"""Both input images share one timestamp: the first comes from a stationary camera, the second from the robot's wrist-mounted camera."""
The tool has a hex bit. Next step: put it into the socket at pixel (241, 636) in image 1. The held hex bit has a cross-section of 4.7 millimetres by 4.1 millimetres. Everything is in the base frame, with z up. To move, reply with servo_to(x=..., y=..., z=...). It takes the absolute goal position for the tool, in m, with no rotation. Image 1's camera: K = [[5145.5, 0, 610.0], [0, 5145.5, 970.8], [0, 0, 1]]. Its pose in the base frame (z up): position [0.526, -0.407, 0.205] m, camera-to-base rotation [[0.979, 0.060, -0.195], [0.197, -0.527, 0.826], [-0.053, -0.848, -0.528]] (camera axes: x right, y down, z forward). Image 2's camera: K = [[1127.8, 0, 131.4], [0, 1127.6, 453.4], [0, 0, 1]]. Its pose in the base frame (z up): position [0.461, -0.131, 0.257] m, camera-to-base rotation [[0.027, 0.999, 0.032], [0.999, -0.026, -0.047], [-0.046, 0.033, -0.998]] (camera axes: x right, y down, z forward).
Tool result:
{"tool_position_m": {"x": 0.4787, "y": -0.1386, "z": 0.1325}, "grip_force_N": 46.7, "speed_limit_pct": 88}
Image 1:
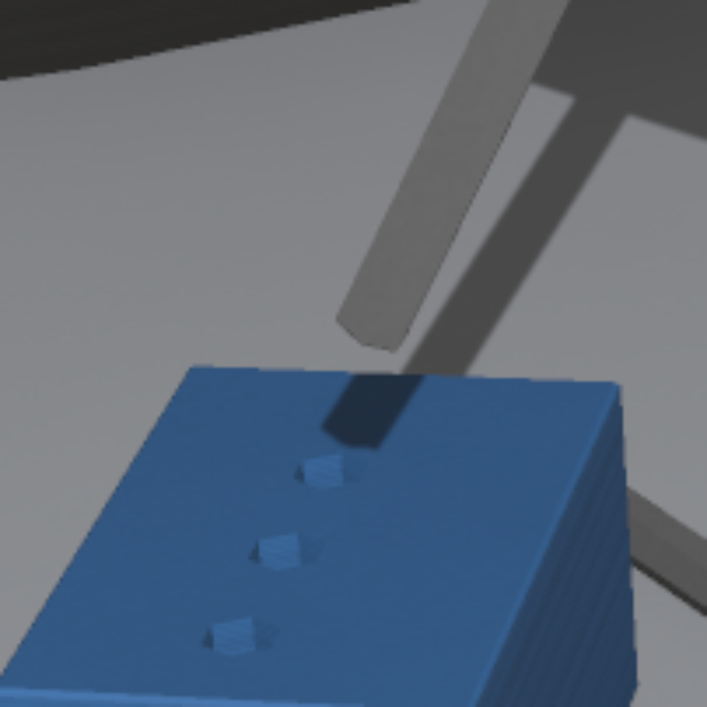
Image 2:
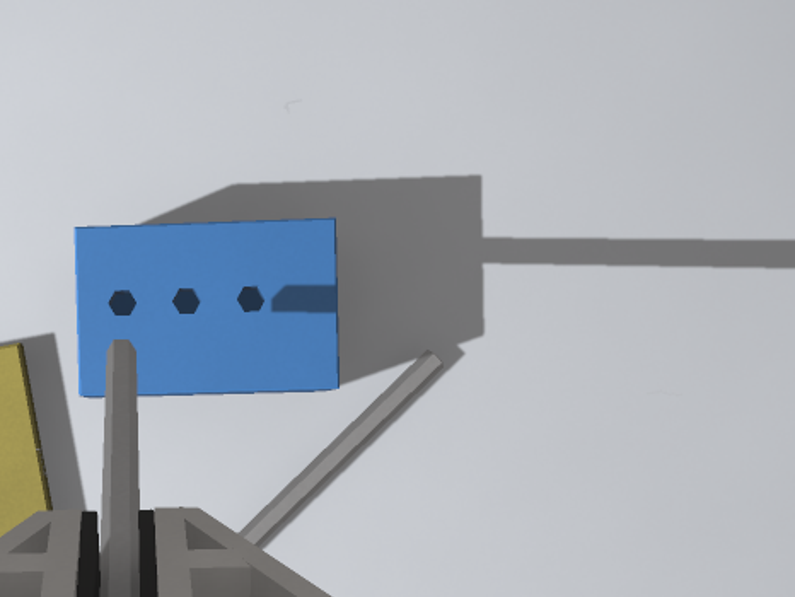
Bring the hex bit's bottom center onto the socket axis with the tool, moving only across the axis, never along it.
servo_to(x=0.4692, y=-0.1393, z=0.1325)
